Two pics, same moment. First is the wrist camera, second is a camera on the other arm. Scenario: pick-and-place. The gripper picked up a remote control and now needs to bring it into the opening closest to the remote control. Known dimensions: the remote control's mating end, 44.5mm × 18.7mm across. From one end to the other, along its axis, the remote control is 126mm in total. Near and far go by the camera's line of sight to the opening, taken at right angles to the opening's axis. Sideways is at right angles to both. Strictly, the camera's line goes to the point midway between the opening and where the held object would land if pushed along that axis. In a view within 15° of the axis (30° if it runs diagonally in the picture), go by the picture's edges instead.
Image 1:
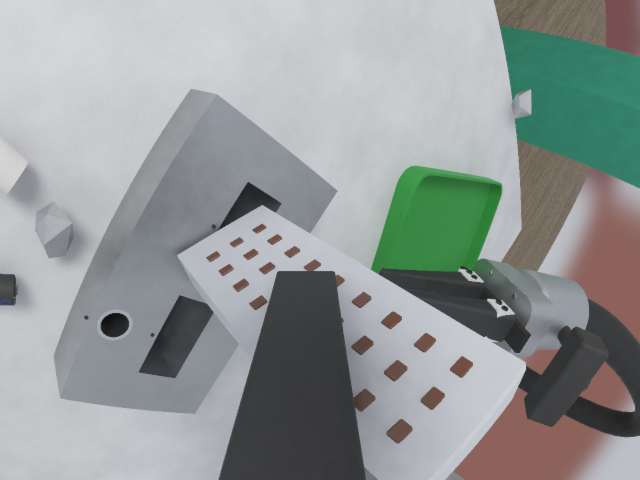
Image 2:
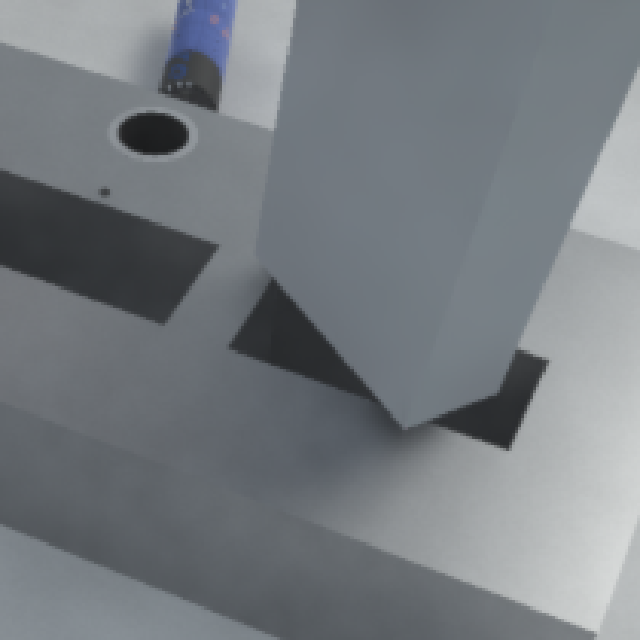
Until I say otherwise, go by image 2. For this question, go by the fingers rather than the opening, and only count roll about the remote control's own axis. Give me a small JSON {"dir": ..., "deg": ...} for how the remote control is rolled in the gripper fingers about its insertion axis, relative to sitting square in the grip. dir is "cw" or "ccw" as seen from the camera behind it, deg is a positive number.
{"dir": "ccw", "deg": 12}
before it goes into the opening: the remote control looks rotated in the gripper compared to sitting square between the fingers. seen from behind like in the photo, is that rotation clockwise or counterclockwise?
counterclockwise
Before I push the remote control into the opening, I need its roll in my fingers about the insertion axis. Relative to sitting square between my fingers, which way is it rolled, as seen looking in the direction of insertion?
Counterclockwise
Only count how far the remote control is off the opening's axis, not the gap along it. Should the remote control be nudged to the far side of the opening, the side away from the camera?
No
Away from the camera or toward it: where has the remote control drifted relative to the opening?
Away from it
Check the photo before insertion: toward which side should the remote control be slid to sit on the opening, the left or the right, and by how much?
The right, 4.0 mm
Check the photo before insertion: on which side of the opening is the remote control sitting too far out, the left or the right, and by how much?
The left, 4.0 mm
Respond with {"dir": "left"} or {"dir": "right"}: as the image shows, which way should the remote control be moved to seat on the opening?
{"dir": "right"}
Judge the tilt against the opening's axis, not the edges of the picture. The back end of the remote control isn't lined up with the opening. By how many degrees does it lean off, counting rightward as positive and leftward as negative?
+3°
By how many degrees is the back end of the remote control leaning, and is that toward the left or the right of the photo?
3°, toward the right.
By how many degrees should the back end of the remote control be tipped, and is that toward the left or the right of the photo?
3°, toward the left.
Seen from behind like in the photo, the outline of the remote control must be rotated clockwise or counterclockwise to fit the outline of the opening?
counterclockwise
